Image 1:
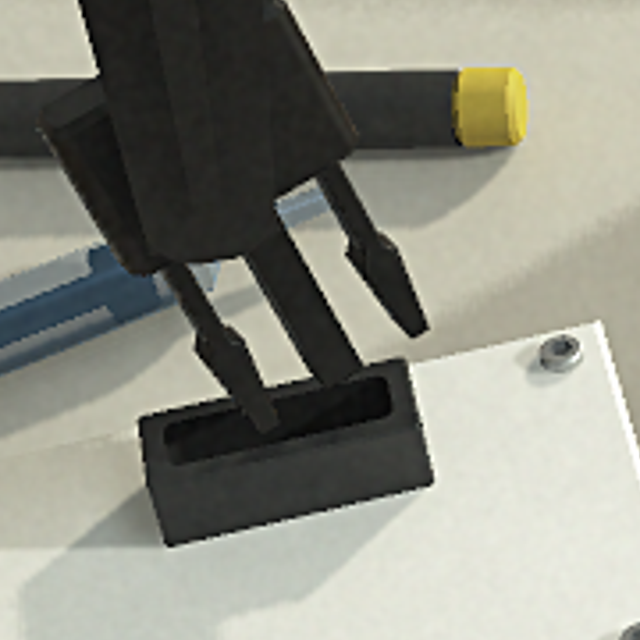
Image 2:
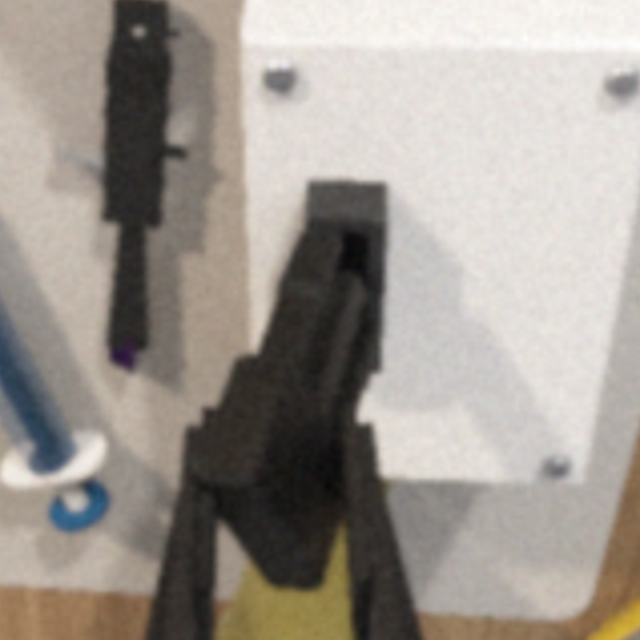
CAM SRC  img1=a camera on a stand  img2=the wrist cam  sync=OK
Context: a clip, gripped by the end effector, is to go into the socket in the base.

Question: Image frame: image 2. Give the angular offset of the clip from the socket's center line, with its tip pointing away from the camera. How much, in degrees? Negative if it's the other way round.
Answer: -14
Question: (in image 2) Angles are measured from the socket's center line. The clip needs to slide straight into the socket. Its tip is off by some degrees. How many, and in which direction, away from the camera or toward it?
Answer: 14 degrees, toward the camera.
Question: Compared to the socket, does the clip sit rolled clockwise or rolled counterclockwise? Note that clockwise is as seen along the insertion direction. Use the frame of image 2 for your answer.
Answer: counterclockwise
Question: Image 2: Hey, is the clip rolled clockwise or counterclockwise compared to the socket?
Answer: counterclockwise
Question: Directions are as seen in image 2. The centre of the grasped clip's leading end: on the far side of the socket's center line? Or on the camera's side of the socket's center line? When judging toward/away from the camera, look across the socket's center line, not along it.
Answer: camera's side
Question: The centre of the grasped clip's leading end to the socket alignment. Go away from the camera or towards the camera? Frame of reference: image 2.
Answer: away
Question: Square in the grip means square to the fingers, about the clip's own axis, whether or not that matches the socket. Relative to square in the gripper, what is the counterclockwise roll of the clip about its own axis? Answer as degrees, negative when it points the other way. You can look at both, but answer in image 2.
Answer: 21
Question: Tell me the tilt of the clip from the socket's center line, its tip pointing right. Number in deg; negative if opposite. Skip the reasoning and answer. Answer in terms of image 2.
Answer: 13
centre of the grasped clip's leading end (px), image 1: (337, 371)
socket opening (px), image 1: (278, 420)
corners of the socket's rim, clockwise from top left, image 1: (161, 424), (385, 373), (395, 415), (168, 468)
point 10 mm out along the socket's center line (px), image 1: (260, 356)
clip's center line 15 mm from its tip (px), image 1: (277, 265)
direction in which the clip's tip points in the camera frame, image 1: [0.32, 0.78, 0.54]
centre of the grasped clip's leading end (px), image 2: (343, 281)
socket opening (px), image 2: (344, 300)
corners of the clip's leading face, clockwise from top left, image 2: (298, 230), (338, 229), (384, 328), (347, 328)
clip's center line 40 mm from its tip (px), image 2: (264, 520)
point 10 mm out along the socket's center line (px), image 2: (342, 343)
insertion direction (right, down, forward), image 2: [0.07, -0.66, 0.75]
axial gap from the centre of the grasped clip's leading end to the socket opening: 5 mm
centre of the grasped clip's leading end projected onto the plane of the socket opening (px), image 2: (344, 259)
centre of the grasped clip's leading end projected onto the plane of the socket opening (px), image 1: (346, 403)
